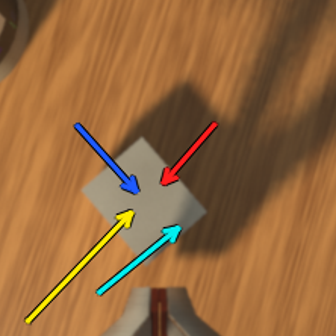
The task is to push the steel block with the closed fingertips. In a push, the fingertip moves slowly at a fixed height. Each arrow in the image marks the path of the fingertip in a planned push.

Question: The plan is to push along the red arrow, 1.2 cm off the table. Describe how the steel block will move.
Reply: It slides along with almost no turn.
